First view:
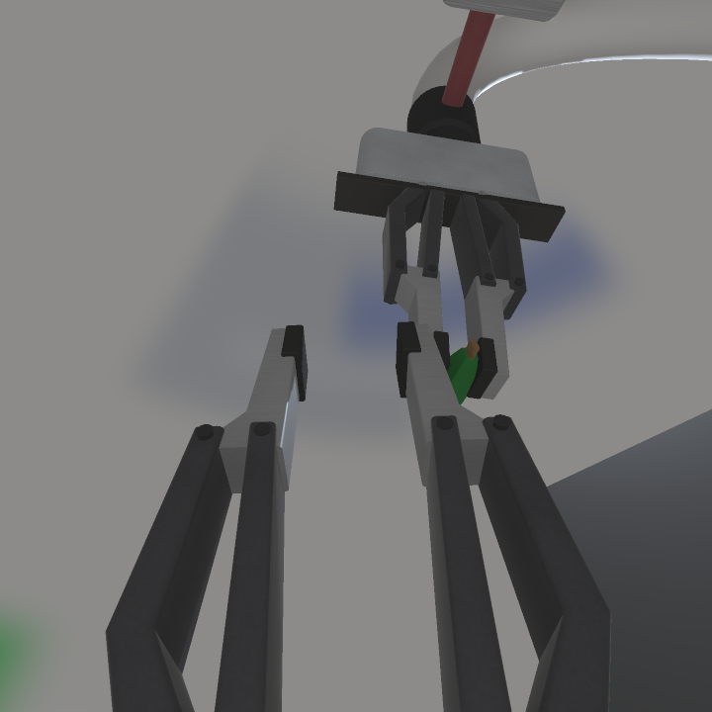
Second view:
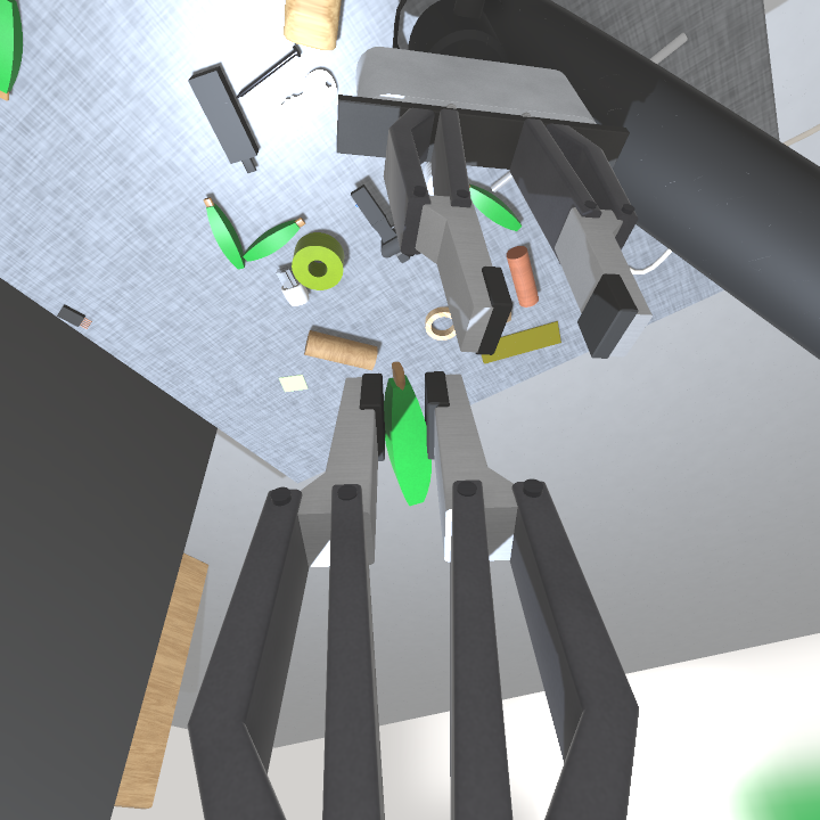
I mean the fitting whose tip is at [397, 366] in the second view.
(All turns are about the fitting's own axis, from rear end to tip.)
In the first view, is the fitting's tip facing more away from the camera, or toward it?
toward
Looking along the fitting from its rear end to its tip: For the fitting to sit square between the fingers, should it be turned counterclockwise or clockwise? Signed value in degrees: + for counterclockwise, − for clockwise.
15.3
